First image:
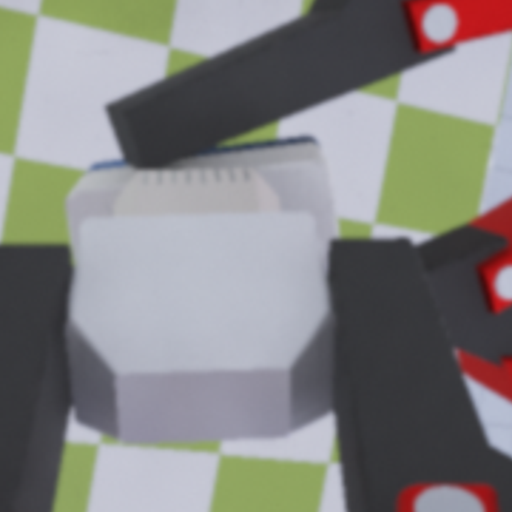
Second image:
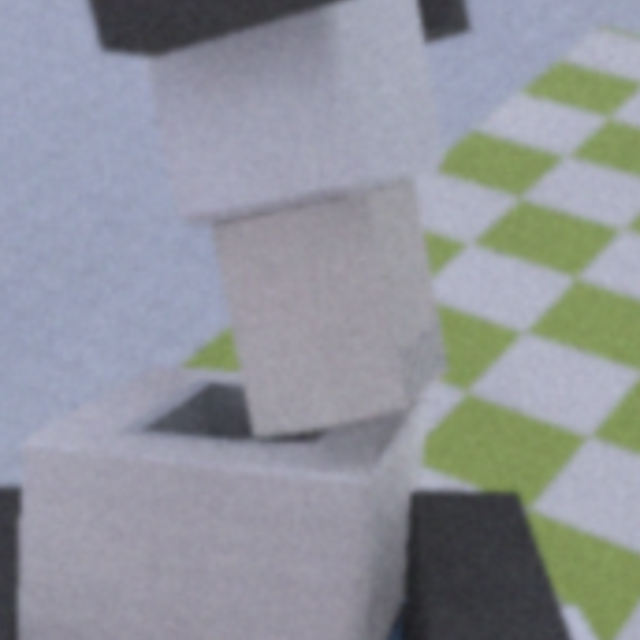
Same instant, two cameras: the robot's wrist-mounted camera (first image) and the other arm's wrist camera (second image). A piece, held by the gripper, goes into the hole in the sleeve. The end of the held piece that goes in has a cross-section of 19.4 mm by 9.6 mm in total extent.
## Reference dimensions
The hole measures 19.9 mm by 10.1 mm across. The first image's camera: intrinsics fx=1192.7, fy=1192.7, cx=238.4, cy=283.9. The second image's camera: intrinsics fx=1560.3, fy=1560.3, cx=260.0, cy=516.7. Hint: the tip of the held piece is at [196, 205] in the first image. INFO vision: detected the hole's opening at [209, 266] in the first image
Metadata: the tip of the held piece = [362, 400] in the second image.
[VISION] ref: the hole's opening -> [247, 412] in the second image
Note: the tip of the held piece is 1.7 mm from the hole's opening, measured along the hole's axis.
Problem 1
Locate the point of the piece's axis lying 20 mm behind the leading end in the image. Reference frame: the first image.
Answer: [199, 289]

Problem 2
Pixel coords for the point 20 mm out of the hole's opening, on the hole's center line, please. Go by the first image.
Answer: [205, 311]

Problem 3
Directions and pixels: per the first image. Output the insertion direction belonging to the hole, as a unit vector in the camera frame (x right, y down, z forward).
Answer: [0.00, -0.25, 0.97]

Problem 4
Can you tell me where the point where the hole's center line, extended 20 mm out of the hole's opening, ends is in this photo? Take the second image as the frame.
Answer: [266, 123]

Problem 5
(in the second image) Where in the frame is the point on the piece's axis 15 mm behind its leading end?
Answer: [321, 185]

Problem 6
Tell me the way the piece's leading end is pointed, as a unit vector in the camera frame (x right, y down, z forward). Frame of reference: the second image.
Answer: [0.20, 0.96, 0.21]

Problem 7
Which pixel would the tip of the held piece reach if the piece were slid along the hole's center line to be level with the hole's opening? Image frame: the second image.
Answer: [360, 423]

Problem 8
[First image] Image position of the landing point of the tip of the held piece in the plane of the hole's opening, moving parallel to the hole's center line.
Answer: [197, 203]

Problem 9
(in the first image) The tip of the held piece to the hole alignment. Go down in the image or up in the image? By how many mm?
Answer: 7.9 mm down

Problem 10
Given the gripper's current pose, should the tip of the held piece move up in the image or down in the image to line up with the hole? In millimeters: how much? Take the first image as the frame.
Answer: 7.9 mm down

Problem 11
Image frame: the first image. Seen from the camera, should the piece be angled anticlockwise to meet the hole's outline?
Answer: Yes

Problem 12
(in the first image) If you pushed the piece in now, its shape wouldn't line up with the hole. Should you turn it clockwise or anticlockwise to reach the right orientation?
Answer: Turn it anticlockwise.

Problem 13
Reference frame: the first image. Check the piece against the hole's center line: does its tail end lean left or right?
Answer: right

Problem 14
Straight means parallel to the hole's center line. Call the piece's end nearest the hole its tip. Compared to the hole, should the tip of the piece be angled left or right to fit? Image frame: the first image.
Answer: Right.

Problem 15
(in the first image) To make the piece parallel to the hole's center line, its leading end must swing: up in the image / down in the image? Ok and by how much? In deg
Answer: 15 degrees down
